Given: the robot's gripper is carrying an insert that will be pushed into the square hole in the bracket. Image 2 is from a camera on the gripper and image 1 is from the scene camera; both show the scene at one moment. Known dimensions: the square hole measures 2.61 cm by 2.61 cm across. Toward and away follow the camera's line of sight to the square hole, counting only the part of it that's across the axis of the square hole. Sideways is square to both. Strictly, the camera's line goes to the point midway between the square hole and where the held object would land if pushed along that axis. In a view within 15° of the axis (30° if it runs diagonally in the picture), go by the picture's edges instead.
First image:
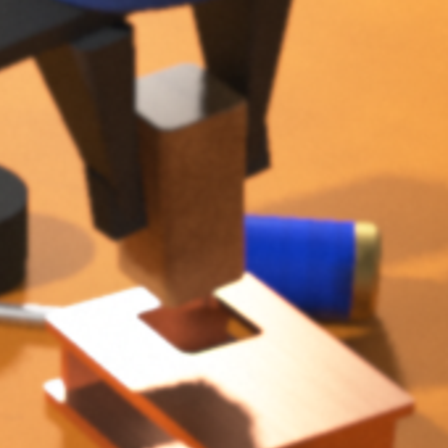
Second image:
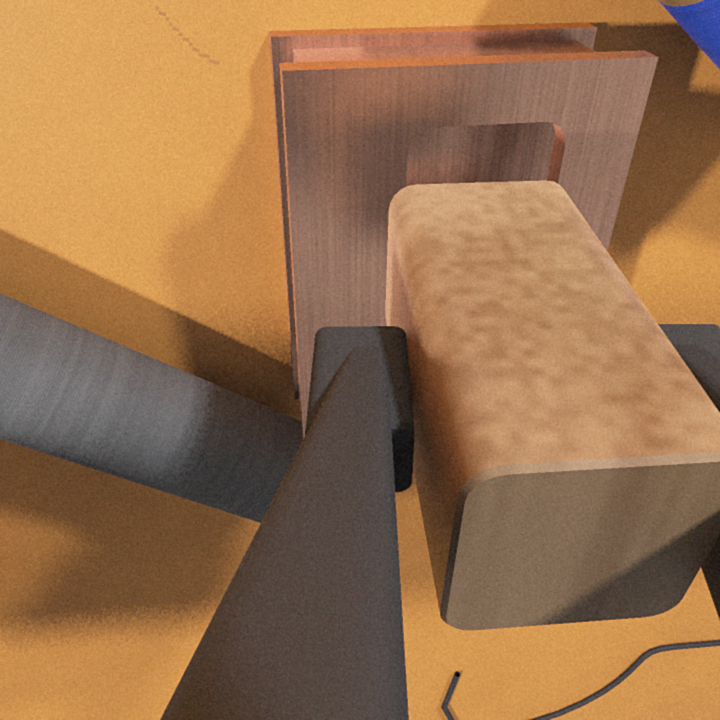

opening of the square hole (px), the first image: [199, 323]
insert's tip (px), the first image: [181, 273]
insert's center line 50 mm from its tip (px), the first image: [178, 95]
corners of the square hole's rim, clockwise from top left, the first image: [127, 313], [212, 289], [271, 334], [185, 359]
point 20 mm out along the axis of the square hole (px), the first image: [203, 253]
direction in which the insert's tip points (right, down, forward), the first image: [-0.03, 0.78, 0.63]
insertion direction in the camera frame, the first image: [-0.09, 0.83, 0.56]
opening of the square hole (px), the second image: [481, 203]
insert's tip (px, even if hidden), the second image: [470, 260]
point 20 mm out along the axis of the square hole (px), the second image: [525, 262]
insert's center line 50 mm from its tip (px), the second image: [585, 554]
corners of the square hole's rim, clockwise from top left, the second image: [408, 128], [570, 120], [541, 266], [400, 277]
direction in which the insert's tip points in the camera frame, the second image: [-0.08, -0.64, 0.76]
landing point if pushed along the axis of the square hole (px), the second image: [439, 210]
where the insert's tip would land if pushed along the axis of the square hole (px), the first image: [178, 331]
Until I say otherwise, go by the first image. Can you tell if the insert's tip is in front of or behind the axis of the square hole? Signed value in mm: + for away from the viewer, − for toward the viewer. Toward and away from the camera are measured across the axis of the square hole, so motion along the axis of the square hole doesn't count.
-4.8
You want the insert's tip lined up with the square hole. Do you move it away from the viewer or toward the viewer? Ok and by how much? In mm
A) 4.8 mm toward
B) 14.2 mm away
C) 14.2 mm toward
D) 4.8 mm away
D
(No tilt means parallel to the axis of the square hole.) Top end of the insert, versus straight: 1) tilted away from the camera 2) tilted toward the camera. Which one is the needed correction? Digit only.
1
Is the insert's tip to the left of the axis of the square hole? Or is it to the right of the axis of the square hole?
left
